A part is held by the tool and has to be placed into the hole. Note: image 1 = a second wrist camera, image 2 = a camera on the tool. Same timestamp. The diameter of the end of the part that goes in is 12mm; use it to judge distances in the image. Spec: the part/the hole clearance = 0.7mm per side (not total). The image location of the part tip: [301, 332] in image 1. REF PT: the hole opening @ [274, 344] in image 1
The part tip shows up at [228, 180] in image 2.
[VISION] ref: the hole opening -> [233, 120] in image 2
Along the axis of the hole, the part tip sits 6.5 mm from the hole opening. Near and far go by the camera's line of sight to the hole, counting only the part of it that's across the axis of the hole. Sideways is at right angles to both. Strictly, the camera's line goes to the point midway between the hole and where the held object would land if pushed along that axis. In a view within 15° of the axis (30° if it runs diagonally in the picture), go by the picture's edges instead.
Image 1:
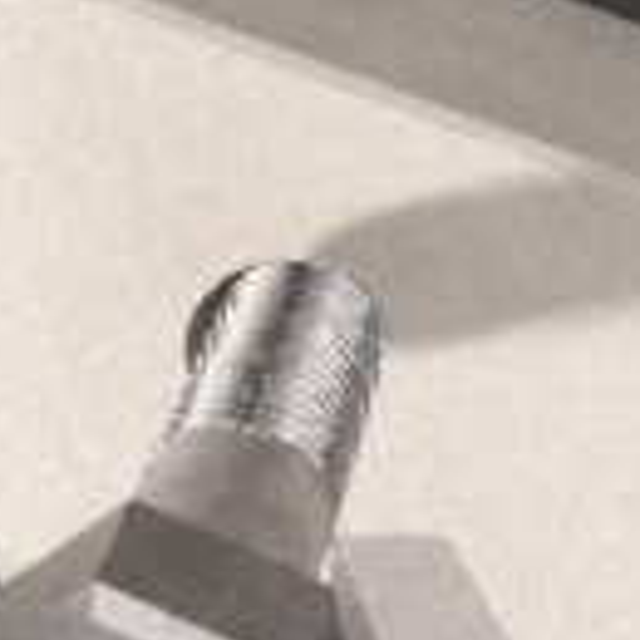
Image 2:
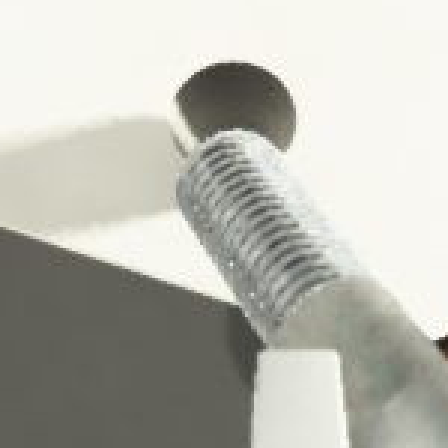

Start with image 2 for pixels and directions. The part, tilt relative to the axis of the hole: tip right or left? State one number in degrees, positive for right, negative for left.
-19
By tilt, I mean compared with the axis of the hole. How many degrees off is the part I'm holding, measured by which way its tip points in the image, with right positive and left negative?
-19°
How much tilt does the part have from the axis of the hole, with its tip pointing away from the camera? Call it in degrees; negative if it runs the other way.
-3
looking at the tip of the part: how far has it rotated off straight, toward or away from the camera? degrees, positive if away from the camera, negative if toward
-3°
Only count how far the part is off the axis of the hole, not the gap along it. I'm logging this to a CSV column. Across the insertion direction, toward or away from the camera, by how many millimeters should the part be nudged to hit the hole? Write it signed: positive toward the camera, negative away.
4.0
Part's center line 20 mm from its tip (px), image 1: [259, 444]
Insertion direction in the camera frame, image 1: [0.00, -0.37, 0.93]
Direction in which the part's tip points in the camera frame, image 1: [0.32, -0.30, 0.90]
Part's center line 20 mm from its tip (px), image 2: [297, 275]
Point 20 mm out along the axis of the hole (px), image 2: [232, 200]
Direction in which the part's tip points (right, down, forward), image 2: [-0.32, -0.40, 0.86]
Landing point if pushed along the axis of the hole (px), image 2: [229, 155]
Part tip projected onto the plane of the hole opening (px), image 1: [284, 294]
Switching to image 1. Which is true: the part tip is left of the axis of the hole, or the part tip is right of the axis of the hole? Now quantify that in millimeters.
2.1 mm right
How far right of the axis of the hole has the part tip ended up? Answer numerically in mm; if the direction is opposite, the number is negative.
+2.1
